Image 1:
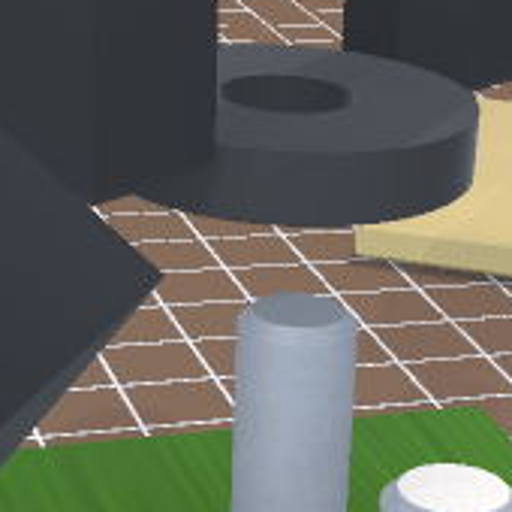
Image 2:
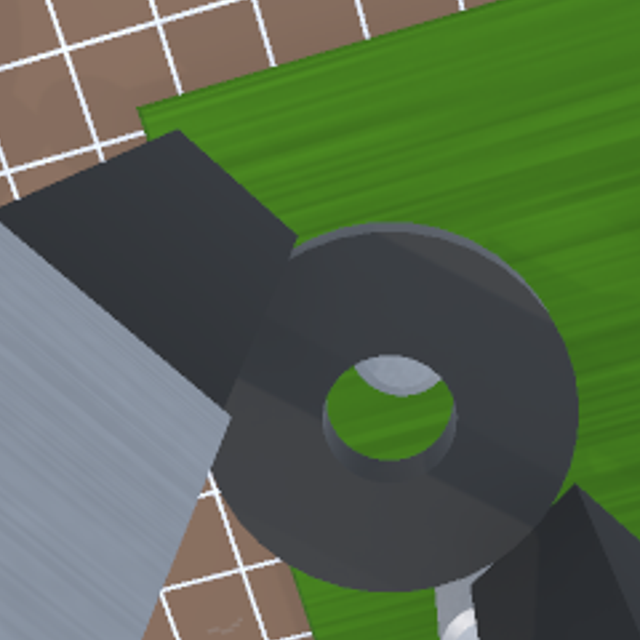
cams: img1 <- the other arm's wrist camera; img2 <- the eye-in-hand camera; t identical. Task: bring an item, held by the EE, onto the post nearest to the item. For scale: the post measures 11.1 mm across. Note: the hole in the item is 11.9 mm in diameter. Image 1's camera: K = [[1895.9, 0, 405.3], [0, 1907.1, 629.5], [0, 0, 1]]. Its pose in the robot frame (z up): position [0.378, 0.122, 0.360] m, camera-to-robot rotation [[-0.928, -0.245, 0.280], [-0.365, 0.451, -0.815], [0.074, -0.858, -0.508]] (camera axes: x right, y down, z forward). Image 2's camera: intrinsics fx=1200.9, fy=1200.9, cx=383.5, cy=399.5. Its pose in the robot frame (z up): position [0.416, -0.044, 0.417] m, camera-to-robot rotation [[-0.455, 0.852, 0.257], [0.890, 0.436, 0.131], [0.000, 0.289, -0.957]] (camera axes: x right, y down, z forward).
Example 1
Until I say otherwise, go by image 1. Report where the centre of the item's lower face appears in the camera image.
(283,164)
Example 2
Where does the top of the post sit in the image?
(298,309)
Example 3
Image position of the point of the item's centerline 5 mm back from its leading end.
(285,106)
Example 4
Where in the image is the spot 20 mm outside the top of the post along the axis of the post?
(308,87)
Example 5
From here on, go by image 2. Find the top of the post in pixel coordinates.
(402,347)
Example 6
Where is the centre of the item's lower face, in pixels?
(389,400)
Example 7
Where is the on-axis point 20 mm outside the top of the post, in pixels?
(405,404)
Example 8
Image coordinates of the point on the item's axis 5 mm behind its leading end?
(389,416)
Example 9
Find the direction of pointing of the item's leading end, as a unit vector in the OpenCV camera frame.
[0.00, -0.29, 0.96]
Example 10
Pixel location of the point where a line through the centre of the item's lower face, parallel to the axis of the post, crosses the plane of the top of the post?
(388,364)
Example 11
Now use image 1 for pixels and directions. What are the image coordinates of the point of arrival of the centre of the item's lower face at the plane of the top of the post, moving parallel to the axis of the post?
(277,303)
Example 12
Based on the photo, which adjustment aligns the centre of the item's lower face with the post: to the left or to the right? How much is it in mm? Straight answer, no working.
1.9 mm right
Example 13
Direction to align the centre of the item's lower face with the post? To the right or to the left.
Right
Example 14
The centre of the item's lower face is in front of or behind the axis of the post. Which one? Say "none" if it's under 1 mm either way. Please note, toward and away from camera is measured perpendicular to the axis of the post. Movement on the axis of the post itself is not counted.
Behind
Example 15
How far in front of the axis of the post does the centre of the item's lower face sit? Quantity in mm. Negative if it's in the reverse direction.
-1.3
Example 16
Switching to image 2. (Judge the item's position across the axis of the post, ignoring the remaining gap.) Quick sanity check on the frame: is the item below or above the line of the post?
Below
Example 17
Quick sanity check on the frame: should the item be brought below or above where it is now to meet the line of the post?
Above
